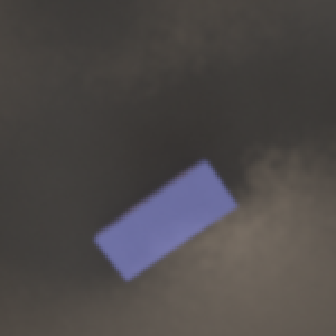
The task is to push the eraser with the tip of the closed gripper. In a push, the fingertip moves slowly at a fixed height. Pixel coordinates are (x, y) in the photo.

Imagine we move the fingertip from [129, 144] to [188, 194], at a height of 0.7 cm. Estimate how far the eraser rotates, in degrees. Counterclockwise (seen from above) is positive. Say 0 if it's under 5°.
-28
